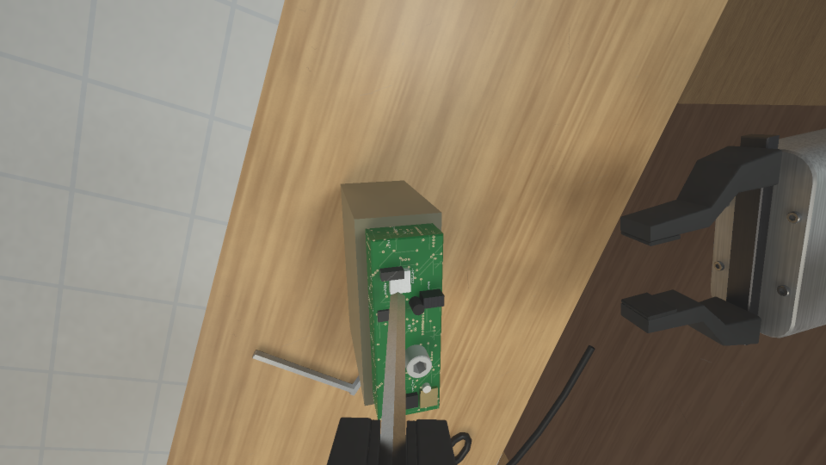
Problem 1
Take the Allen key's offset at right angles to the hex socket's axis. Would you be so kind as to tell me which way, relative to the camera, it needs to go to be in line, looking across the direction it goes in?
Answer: Away from the camera
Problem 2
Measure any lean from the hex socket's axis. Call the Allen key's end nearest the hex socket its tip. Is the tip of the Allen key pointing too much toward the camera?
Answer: No
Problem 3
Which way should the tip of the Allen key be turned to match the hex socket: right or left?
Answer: Left
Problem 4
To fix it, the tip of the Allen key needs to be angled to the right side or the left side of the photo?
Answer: It needs to be angled to the left side.
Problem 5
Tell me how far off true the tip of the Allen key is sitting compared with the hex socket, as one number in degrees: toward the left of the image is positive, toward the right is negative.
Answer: -12°
